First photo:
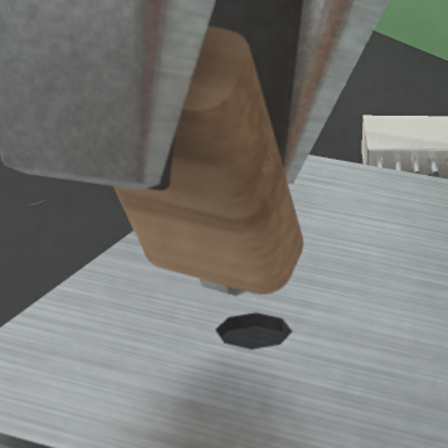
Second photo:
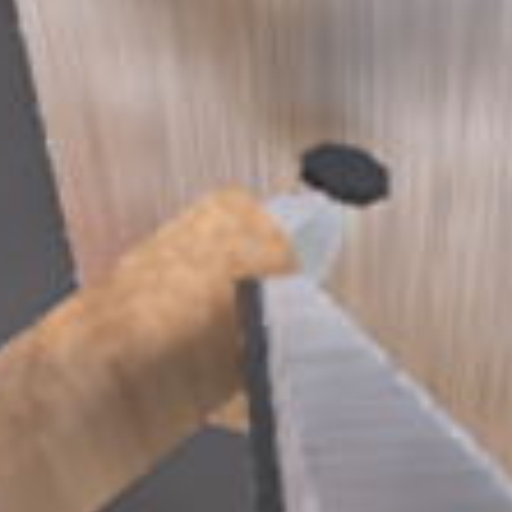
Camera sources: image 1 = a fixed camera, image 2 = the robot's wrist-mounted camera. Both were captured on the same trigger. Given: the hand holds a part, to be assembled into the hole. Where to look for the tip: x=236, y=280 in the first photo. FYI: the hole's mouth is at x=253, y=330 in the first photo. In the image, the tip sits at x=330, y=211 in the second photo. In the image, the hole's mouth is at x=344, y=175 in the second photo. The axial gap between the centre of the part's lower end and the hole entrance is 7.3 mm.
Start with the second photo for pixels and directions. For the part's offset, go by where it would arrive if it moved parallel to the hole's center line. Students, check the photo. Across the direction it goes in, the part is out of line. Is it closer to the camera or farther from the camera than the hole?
Closer
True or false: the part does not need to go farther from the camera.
False
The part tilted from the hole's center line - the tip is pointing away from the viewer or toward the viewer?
Toward
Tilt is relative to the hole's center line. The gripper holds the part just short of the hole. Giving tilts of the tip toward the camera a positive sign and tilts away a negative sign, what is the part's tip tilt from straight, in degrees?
+12°
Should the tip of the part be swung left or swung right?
It should be swung left.
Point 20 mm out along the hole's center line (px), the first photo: x=253, y=201
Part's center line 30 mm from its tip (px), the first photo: x=190, y=157
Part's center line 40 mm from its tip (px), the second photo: x=28, y=447
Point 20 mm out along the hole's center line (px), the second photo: x=301, y=324
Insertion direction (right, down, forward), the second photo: [0.34, -0.67, 0.66]
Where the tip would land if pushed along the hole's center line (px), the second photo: x=345, y=159
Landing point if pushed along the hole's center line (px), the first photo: x=236, y=326
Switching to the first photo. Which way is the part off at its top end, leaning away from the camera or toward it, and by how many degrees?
Toward the camera, 33°
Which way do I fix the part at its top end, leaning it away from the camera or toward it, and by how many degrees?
Away from the camera, 33°
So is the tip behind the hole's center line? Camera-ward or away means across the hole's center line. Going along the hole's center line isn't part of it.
Yes
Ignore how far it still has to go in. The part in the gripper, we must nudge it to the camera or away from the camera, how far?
To the camera, 1 mm.
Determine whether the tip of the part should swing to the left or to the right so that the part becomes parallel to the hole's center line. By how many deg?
Left, 11°
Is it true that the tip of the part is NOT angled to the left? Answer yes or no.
yes
